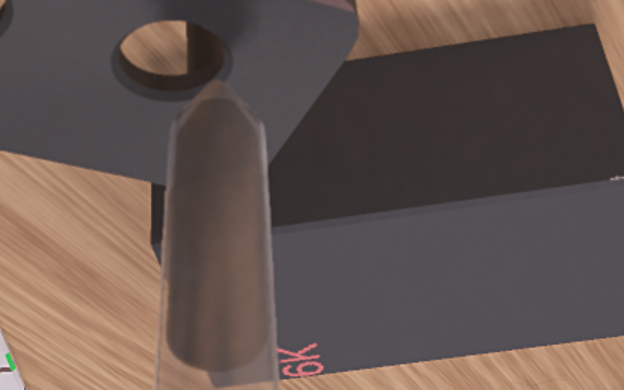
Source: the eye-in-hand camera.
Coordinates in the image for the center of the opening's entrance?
[172, 63]

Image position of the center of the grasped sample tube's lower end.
[217, 89]

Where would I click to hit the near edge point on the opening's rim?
[170, 26]

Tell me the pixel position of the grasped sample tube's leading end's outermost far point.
[217, 98]

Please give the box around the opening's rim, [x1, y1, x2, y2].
[118, 26, 225, 97]

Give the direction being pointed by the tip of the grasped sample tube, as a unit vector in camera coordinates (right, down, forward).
[-0.03, -0.52, 0.85]

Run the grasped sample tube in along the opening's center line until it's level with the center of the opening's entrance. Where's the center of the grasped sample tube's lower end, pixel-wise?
[216, 64]

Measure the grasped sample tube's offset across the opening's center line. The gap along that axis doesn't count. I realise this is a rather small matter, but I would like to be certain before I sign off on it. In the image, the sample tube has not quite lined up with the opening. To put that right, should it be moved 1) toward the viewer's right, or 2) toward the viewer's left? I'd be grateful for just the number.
2

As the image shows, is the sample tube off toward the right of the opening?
Yes

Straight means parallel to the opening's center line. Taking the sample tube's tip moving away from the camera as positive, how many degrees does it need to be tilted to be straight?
-16°

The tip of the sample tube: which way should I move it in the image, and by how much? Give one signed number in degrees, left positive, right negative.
2°

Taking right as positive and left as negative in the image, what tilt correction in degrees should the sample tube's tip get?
-2°

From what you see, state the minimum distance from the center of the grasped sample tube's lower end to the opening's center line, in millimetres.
4 mm
